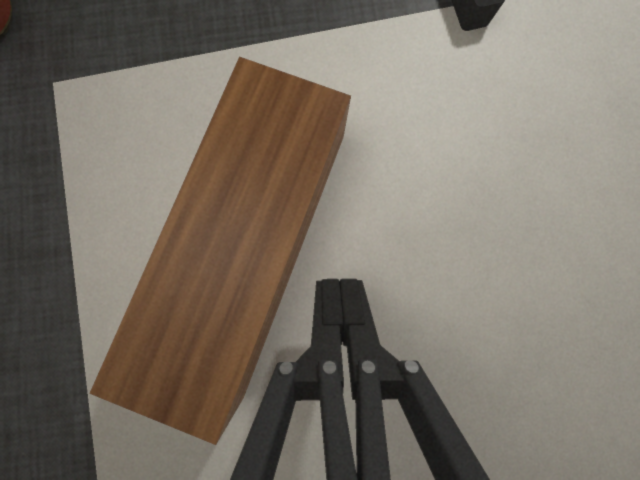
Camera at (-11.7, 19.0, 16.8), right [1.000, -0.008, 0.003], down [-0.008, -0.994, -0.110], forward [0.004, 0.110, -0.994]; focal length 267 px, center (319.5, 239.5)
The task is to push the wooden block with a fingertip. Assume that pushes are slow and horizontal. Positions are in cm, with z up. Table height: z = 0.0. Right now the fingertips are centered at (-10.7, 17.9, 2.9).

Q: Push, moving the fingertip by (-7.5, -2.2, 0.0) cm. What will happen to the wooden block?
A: It slides, and turns clockwise by about 25° (seen from above).

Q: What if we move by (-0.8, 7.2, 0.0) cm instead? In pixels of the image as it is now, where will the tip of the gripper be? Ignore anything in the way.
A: (322, 154)
